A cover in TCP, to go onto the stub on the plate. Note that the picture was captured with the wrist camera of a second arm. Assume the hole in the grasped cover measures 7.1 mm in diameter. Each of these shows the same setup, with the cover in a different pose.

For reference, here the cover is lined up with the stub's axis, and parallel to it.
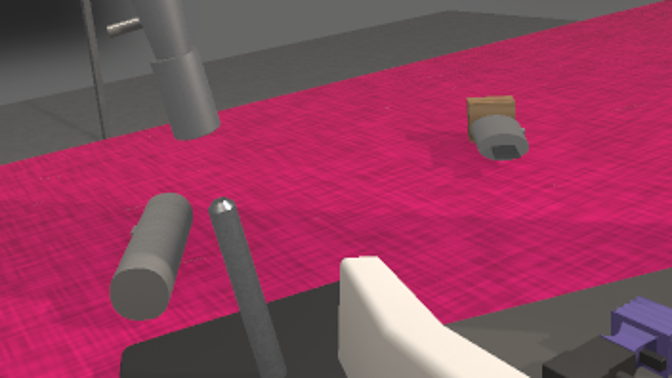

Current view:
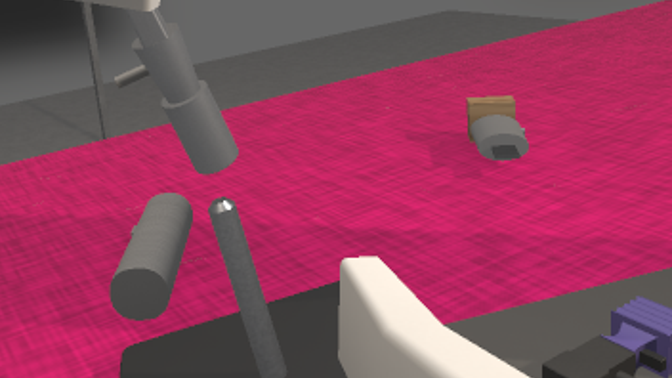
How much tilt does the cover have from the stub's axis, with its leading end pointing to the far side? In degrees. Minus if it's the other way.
10
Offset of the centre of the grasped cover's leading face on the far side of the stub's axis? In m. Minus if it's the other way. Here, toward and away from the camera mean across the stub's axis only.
0.0005

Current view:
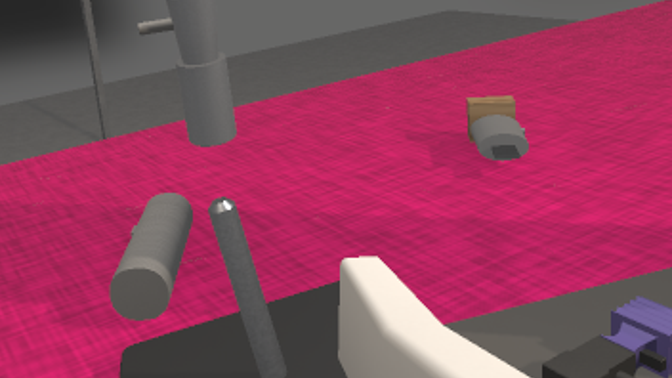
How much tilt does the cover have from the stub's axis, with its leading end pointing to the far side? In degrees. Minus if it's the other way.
6
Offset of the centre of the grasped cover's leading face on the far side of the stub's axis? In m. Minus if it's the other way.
-0.0011

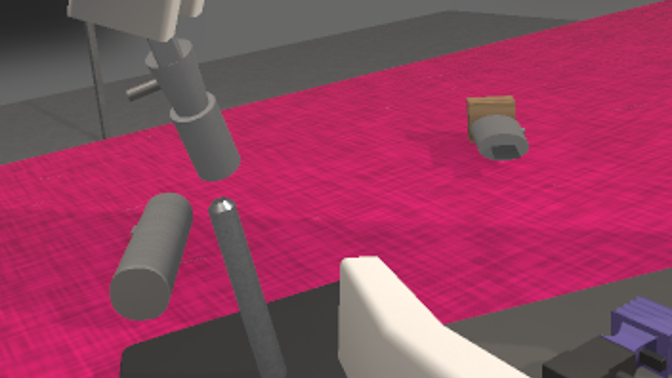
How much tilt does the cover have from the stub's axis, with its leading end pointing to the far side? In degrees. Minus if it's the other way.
18
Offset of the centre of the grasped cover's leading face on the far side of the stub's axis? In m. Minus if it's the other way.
0.0069
